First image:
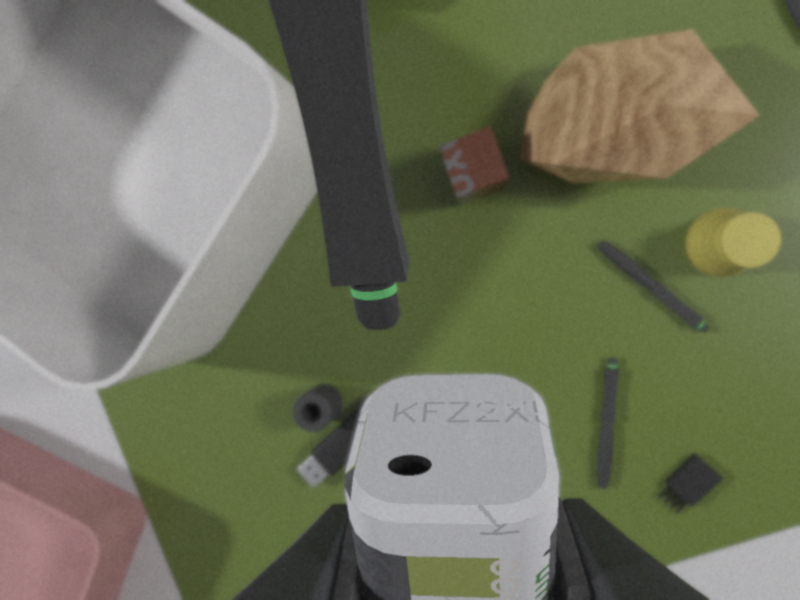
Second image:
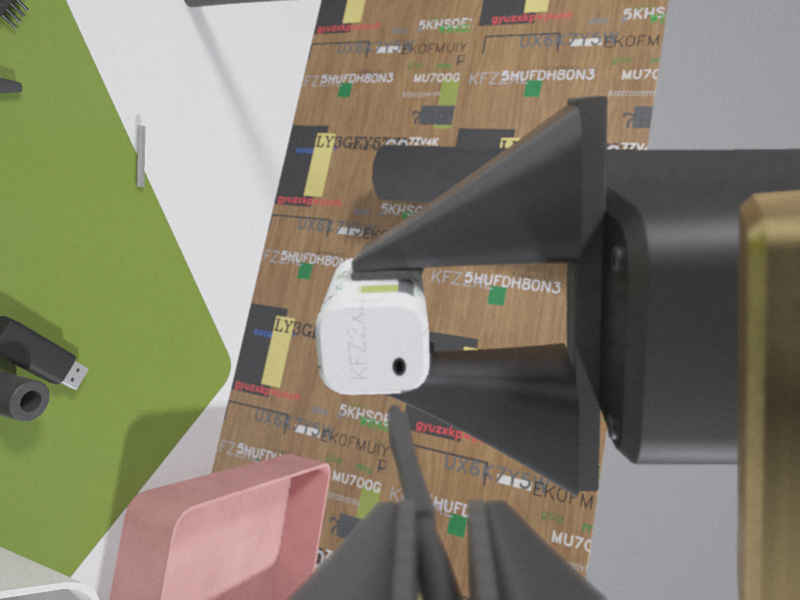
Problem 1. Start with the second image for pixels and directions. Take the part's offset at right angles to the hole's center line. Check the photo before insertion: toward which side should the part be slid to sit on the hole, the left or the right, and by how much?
The right, 0.9 mm
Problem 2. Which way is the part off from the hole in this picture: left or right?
left
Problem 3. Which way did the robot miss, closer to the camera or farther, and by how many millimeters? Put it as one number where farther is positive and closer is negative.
+1.5 mm
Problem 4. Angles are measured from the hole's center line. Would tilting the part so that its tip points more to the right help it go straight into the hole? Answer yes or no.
yes
